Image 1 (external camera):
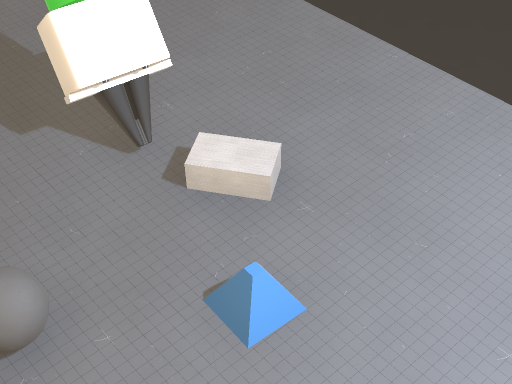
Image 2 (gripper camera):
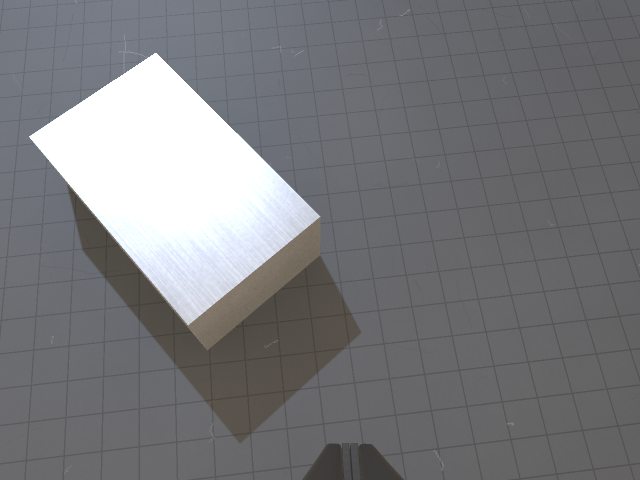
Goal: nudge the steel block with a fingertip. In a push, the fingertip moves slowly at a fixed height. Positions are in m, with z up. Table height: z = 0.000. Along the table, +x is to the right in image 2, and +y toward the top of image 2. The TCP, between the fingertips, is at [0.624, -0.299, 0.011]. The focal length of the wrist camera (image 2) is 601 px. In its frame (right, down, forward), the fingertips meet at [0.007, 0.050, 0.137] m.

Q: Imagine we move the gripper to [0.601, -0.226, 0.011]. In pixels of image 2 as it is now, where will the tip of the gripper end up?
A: [261, 178]

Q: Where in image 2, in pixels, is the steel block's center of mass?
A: [181, 198]

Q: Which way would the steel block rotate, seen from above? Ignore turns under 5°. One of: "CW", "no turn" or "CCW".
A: CCW
